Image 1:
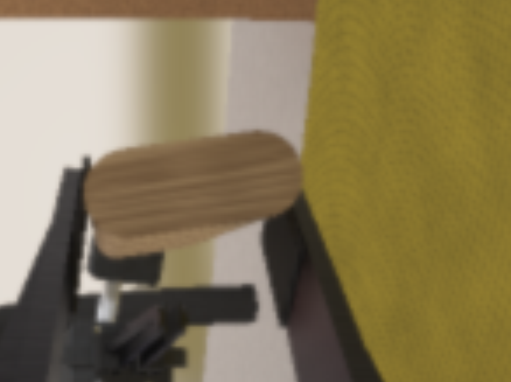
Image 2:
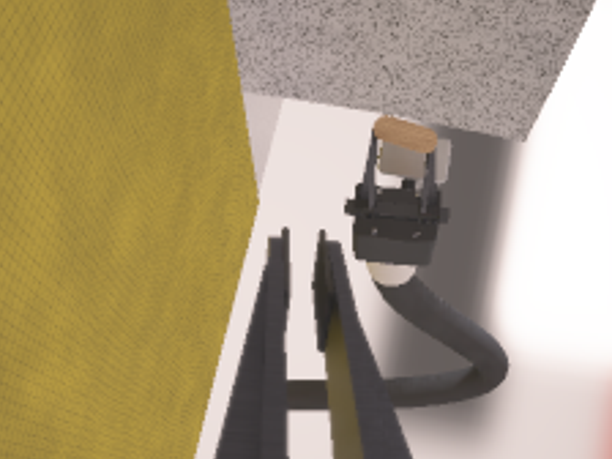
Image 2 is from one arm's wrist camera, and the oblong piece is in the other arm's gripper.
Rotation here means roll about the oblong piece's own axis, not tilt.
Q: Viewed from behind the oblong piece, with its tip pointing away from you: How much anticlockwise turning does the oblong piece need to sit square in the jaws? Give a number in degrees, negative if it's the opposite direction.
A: -12.7
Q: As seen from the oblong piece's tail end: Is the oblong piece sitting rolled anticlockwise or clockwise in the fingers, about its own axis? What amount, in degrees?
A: anticlockwise, 12.7°
